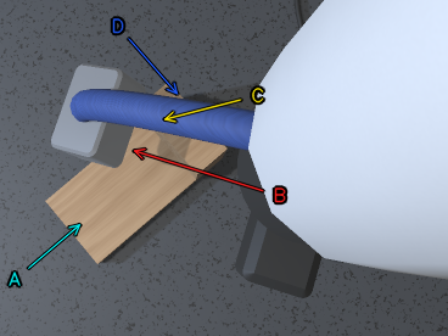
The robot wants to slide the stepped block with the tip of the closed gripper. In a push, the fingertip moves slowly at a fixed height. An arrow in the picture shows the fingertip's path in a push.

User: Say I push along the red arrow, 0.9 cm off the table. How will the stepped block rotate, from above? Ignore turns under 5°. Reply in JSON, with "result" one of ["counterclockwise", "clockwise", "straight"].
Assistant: {"result": "counterclockwise"}
